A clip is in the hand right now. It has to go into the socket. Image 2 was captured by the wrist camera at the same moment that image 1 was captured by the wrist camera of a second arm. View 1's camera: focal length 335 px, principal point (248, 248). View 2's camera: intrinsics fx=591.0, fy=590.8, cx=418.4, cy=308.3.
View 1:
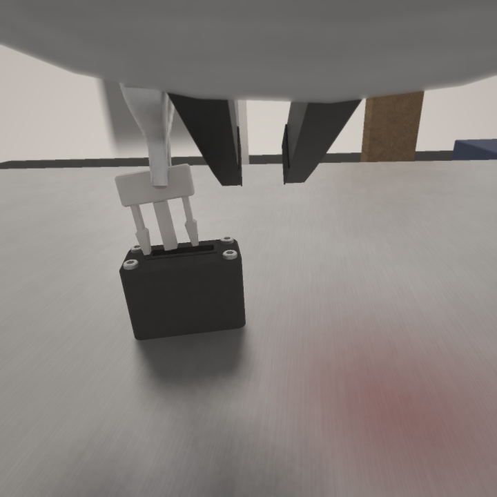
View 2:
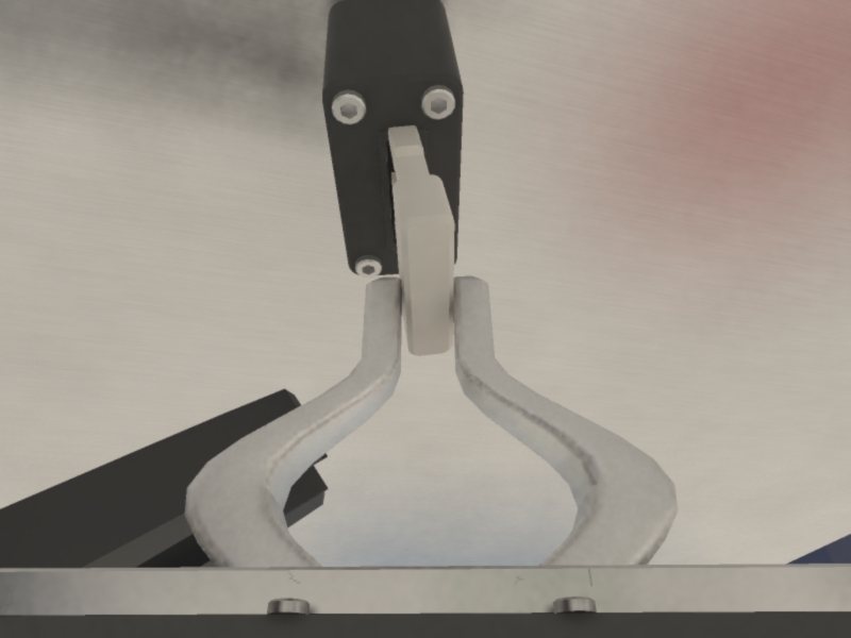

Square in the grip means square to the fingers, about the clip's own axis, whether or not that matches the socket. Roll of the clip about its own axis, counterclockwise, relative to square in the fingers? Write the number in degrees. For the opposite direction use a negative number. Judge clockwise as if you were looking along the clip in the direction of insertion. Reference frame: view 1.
+1
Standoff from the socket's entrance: 1.6 mm
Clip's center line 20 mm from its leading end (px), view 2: (416, 233)
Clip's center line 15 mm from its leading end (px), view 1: (164, 219)

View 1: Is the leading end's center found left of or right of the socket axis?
Left

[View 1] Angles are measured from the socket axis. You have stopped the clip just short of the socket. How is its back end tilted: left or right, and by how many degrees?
Left, 5°
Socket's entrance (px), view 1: (182, 250)
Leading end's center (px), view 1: (171, 248)
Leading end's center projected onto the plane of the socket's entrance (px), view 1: (172, 251)
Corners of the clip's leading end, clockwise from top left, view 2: (387, 127), (416, 125), (419, 228), (395, 230)
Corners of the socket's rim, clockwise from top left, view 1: (152, 250), (213, 244), (214, 250), (150, 256)
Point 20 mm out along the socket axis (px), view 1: (177, 212)
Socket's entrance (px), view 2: (405, 195)
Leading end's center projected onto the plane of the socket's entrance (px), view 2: (404, 177)
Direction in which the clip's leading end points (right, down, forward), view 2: [-0.13, -0.69, 0.72]
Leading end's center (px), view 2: (405, 181)

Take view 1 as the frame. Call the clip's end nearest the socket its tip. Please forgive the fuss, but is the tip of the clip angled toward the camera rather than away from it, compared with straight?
Yes

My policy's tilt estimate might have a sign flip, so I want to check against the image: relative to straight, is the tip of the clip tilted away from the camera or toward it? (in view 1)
The tip is tilted toward the camera.
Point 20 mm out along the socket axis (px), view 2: (409, 254)
